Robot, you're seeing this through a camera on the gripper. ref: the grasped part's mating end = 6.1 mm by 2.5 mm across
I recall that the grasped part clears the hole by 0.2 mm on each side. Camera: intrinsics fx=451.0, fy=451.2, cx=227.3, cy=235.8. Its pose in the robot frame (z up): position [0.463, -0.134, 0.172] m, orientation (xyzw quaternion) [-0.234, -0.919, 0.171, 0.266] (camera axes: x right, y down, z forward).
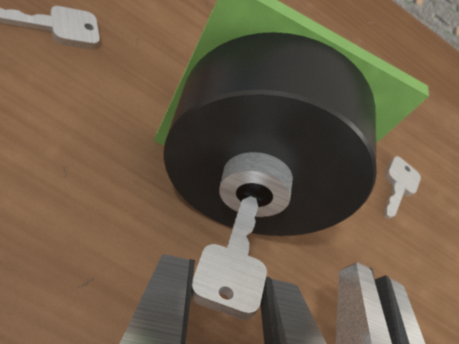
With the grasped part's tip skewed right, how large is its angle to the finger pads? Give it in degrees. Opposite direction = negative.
8
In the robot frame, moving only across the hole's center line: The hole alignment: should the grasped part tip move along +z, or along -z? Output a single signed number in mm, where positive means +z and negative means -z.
-0.2
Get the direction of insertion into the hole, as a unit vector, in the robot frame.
[-0.71, -0.70, 0.00]
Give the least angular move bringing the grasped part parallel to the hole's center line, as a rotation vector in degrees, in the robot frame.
[-7, 7, 8]
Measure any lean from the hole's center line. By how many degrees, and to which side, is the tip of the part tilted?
4° to the right
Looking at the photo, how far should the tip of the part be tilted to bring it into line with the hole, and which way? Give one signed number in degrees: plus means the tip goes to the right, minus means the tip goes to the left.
-4°
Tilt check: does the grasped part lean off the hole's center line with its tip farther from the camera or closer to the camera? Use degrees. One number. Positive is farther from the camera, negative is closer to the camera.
12
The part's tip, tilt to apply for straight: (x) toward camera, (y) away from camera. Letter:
x
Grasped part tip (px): (252, 200)
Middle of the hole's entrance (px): (254, 195)
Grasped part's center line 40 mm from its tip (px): (223, 299)
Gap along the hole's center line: 2.4 mm
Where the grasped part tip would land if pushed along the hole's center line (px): (253, 194)
